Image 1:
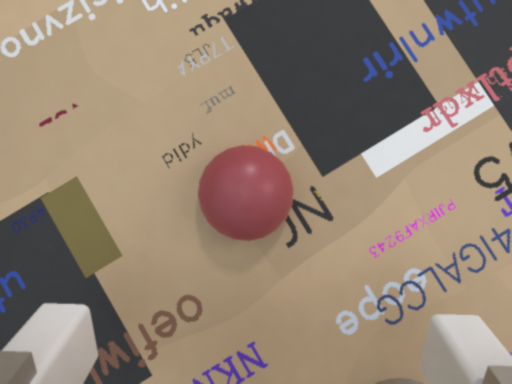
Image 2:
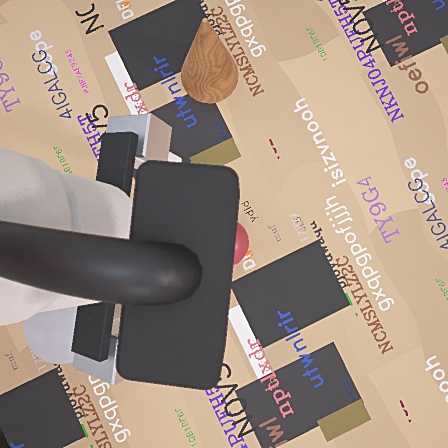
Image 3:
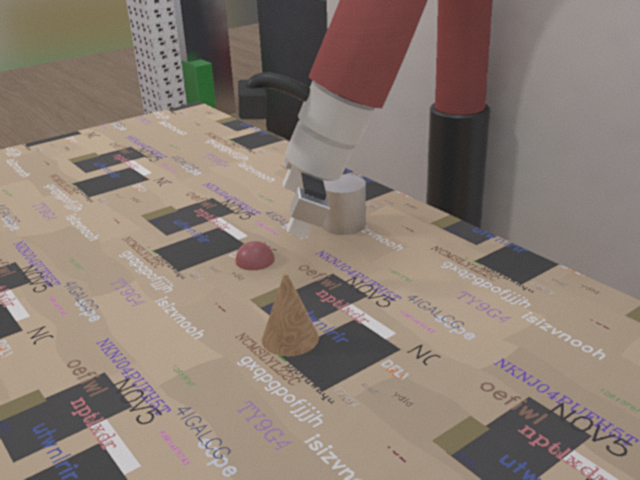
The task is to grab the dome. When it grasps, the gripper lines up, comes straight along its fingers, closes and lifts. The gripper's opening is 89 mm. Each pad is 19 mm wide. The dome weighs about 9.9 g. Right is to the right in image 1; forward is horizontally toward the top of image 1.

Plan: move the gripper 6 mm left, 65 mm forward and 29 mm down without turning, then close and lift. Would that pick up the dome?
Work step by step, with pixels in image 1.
Open fingertips: (122, 123) and (365, 128)
Their height above the table: 22 mm
Way in: clear.
Between the pads: nothing. They close 3 mm to the side of it.
Answer: No
